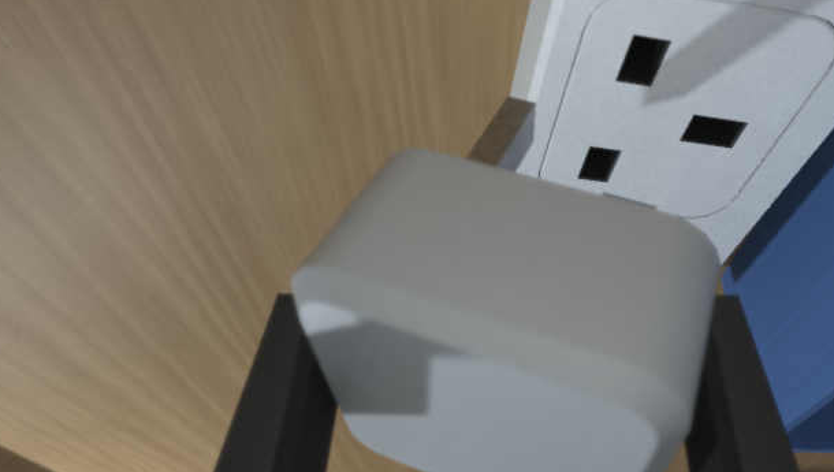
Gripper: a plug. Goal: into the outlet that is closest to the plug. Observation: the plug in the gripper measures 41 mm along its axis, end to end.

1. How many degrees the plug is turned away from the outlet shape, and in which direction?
10° counterclockwise
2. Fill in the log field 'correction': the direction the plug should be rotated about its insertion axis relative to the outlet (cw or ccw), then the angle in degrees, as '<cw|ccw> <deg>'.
cw 10
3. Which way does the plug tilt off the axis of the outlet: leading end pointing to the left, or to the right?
right
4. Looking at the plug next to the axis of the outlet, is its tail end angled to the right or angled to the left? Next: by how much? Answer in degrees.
left, 19°
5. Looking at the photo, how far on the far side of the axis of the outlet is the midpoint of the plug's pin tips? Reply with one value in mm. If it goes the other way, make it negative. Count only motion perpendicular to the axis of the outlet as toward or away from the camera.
-7
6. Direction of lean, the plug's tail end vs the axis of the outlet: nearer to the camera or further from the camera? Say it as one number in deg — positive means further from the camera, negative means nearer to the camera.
-11
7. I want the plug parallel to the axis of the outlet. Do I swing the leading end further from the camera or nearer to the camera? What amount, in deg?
nearer, 11°
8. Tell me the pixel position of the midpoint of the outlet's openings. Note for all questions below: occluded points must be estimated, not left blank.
(672,125)
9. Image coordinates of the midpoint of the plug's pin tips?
(579,193)
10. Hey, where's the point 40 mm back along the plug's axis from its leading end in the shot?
(473,429)
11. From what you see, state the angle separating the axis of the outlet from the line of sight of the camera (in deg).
43°
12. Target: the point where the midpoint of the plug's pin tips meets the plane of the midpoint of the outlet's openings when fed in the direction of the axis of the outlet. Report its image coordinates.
(571,117)
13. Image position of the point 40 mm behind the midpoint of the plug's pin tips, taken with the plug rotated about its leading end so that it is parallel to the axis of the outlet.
(605,464)
